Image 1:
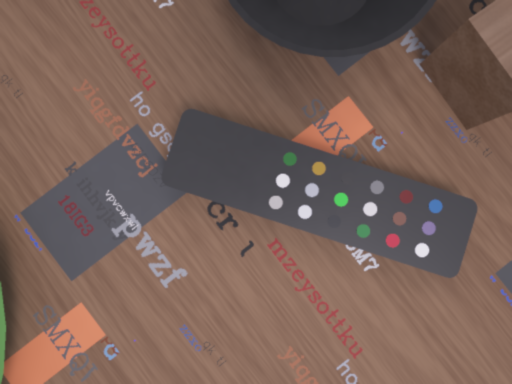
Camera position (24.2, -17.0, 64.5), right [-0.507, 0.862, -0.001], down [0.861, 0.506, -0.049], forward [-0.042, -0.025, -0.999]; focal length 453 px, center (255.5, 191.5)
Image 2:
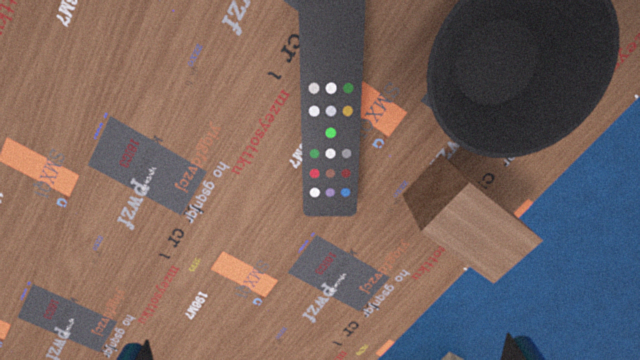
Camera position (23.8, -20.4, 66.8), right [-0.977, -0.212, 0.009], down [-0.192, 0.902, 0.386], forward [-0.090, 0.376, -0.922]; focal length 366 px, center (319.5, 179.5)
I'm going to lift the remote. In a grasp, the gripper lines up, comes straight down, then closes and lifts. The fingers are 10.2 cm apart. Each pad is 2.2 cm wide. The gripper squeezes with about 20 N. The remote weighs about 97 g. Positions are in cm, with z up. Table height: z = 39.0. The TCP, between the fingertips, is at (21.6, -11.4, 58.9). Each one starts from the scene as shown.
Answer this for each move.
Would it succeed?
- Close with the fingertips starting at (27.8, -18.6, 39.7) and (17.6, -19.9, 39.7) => Yes.
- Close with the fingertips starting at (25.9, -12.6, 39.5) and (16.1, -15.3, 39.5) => Yes.
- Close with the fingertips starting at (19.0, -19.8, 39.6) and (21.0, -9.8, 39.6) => No.
